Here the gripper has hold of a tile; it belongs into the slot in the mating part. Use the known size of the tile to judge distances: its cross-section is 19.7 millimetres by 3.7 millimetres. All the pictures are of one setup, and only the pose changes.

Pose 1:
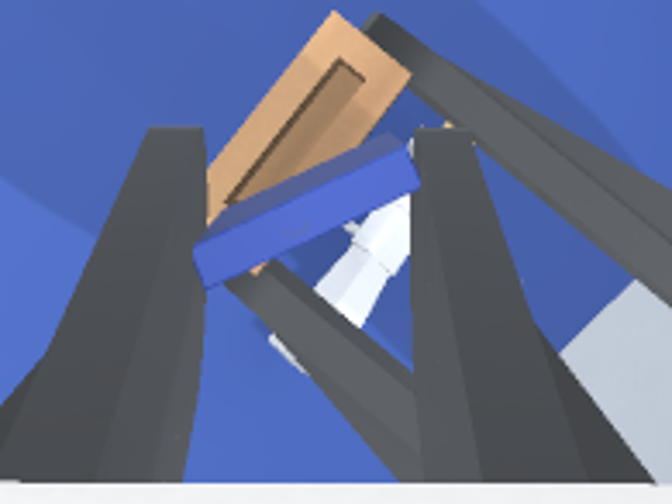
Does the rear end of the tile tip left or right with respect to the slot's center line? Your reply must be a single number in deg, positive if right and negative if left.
1.2
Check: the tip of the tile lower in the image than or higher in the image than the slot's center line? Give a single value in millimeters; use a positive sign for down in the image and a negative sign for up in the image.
5
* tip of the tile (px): x=313, y=186
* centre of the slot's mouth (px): x=295, y=140

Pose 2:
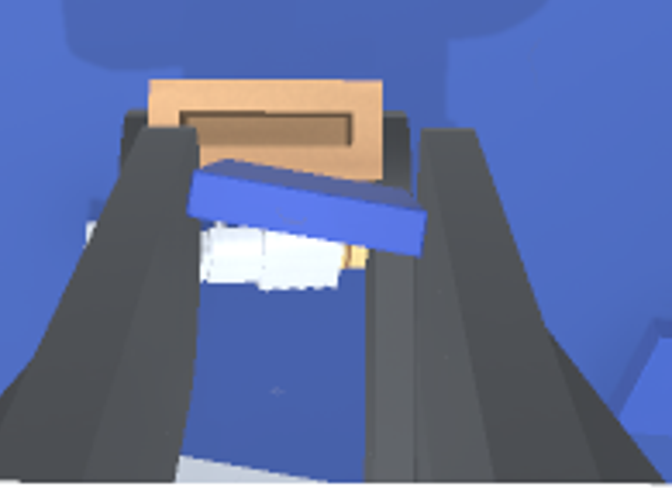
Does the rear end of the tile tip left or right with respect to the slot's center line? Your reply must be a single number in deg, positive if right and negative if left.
-1.8
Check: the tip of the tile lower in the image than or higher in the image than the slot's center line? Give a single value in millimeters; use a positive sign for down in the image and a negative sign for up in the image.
7
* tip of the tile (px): x=312, y=191
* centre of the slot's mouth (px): x=265, y=129

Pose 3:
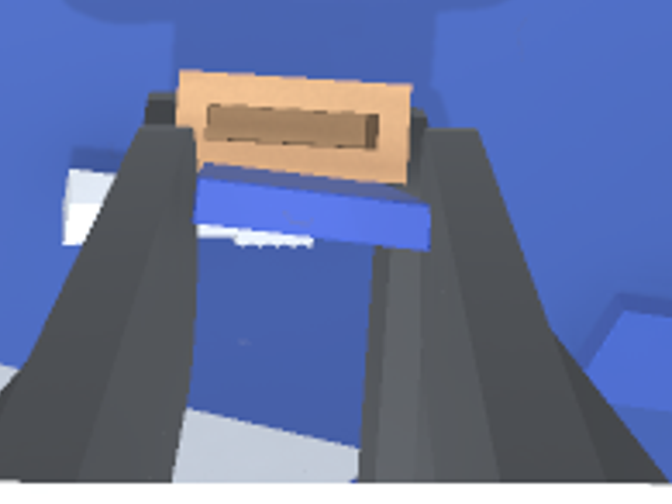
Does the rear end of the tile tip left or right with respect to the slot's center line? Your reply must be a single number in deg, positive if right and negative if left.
0.0
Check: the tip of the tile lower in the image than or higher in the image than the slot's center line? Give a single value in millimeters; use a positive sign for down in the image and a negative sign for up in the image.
7
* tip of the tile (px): x=291, y=190
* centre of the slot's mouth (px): x=292, y=126

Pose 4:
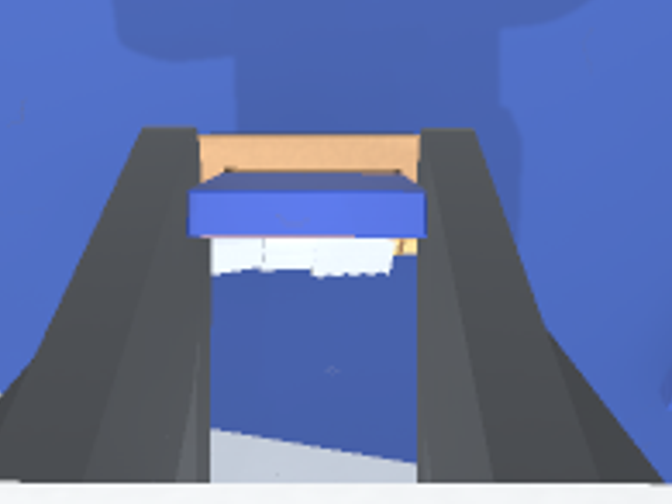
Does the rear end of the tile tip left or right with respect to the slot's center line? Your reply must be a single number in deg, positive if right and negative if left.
0.0
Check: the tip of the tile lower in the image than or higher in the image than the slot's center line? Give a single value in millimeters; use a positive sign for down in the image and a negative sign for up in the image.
0
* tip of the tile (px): x=312, y=190
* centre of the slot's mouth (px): x=312, y=187

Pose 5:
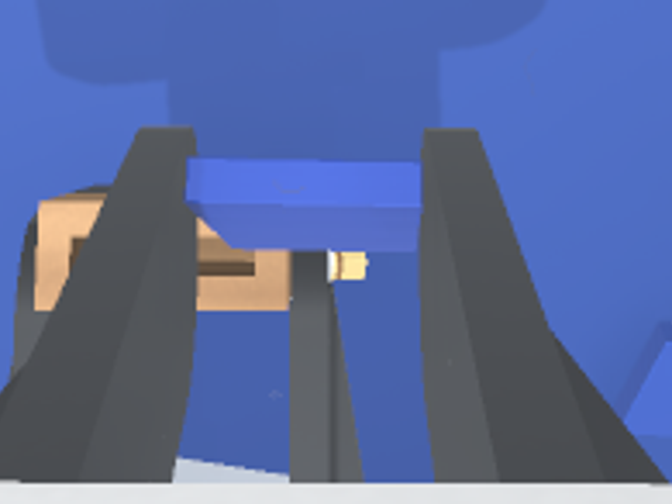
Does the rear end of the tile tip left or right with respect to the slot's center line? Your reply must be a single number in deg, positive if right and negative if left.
-2.0
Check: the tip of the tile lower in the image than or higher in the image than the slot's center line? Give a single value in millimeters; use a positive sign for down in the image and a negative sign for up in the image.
-2
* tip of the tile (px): x=324, y=233
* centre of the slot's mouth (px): x=162, y=256

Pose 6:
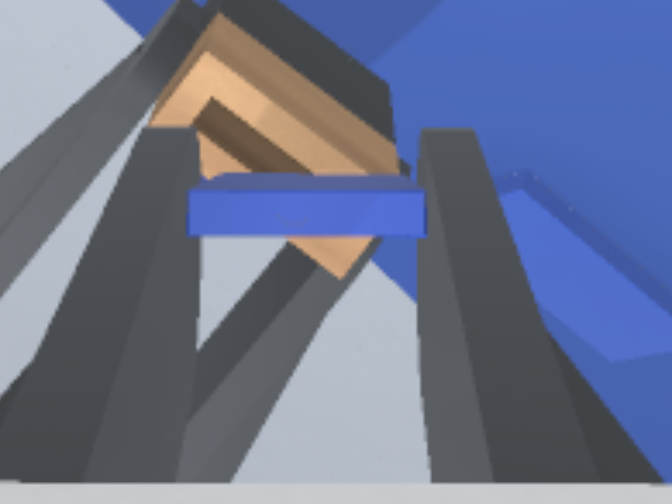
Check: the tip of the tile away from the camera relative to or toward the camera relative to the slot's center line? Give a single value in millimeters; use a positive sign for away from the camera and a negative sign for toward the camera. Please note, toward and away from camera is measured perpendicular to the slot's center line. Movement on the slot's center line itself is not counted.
2
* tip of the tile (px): x=312, y=191
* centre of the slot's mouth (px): x=273, y=165

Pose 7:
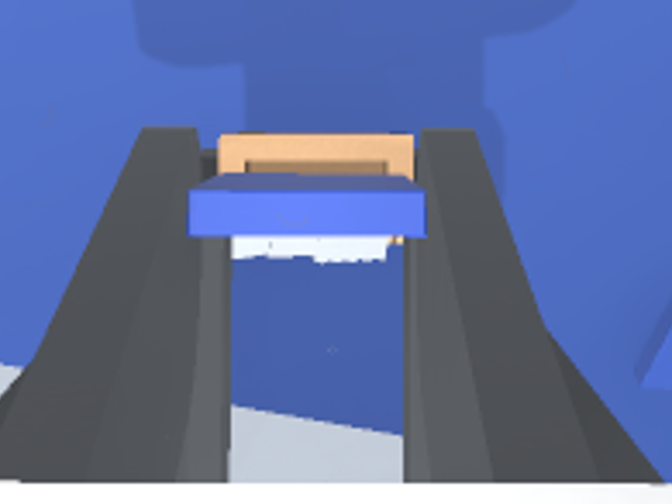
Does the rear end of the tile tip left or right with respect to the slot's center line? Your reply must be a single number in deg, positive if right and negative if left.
0.0
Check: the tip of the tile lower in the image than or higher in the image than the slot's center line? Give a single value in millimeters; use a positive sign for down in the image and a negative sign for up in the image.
0
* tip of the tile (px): x=312, y=191
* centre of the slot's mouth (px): x=316, y=175

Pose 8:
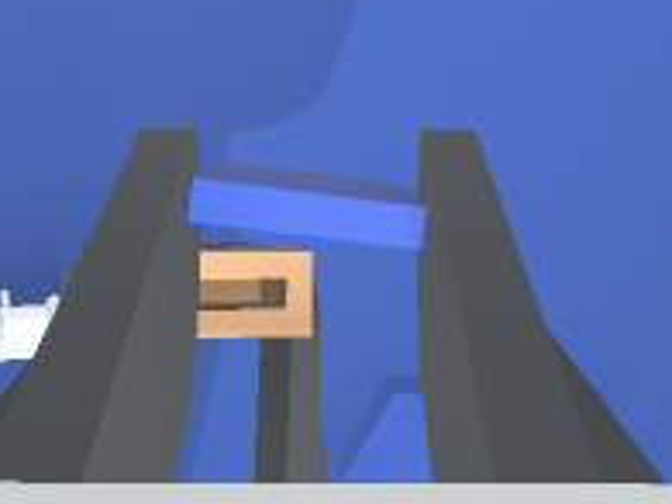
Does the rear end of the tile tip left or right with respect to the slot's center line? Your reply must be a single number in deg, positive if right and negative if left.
-13.3
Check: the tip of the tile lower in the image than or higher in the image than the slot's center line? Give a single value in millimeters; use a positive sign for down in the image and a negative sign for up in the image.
-14
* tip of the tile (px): x=312, y=191
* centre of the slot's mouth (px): x=215, y=294
